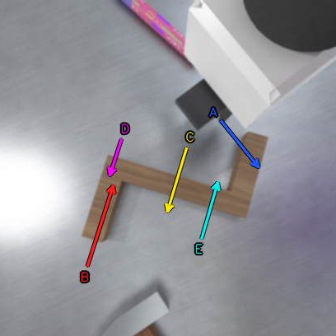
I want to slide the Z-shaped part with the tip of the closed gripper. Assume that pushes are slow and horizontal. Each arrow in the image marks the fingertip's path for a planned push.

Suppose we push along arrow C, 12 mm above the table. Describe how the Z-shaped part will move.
It slides along with almost no turn.
